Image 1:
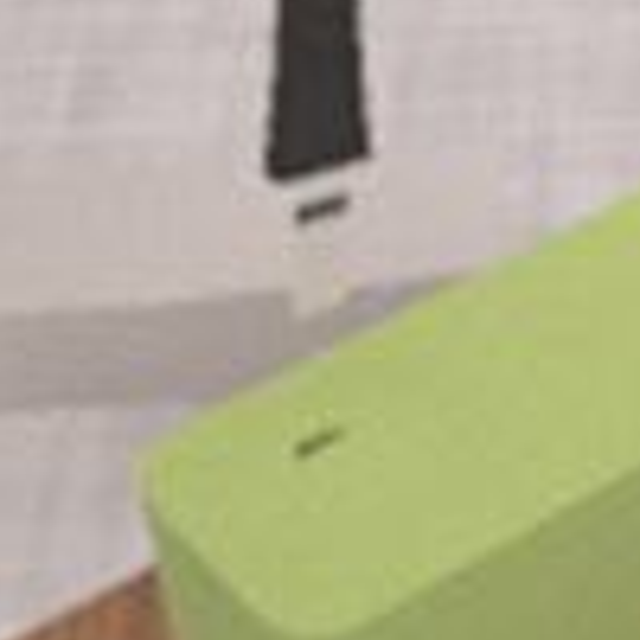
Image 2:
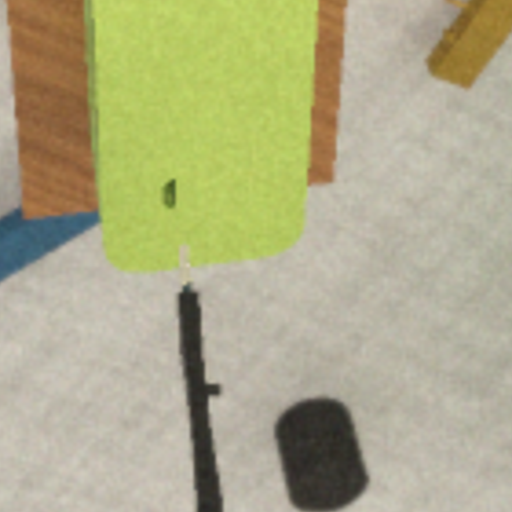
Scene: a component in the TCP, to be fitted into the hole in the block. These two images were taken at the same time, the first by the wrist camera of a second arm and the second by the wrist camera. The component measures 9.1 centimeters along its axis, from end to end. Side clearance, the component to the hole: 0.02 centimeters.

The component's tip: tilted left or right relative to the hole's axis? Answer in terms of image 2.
right

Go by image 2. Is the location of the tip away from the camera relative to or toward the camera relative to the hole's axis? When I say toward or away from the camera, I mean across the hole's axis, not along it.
toward

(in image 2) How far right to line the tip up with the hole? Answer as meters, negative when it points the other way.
-0.0003

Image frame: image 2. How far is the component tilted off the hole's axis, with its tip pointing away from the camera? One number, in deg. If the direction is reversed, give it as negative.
11.1

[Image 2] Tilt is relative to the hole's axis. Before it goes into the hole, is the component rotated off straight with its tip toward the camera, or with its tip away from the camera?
It's rotated with its tip away from the camera.

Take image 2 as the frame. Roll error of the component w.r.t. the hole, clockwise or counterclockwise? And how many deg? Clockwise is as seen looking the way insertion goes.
Unclear from this view: somewhere between 14.0° clockwise and 15.0° counterclockwise. A closer look or another angle would help.
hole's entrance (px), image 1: (316, 442)
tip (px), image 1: (317, 306)
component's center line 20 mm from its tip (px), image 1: (317, 45)
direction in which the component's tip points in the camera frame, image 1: [-0.04, 0.86, 0.52]
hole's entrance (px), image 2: (169, 194)
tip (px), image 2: (183, 258)
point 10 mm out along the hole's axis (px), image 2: (180, 255)
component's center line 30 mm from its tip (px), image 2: (202, 454)
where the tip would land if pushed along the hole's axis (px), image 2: (169, 184)
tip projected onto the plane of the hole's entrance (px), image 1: (336, 432)
